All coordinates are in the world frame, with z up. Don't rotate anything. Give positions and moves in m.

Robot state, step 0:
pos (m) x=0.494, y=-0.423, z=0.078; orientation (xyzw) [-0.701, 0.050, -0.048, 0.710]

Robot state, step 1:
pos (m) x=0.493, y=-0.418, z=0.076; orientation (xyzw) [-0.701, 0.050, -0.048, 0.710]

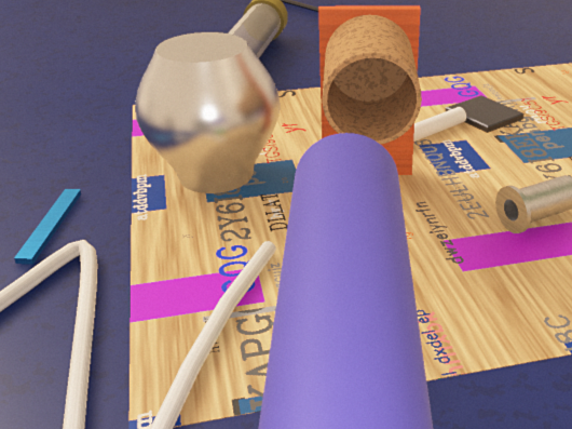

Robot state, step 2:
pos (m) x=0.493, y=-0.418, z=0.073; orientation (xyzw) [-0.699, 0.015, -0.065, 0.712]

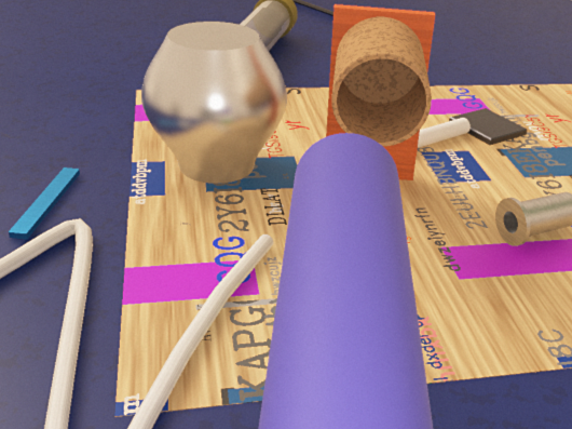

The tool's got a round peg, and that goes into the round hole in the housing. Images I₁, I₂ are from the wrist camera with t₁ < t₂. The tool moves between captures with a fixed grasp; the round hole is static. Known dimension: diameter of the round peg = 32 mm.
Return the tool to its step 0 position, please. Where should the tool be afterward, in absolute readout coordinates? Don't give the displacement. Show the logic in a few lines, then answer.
Now at x=0.493, y=-0.418, z=0.073
Move by x=0.001, y=-0.005, z=0.005
x: 0.493 + 0.001 = 0.494
y: -0.418 - 0.005 = -0.423
z: 0.073 + 0.005 = 0.078
So: x=0.494, y=-0.423, z=0.078

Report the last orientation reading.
[-0.699, 0.015, -0.065, 0.712]

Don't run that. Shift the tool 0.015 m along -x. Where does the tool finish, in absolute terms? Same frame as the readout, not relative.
x=0.478, y=-0.418, z=0.073
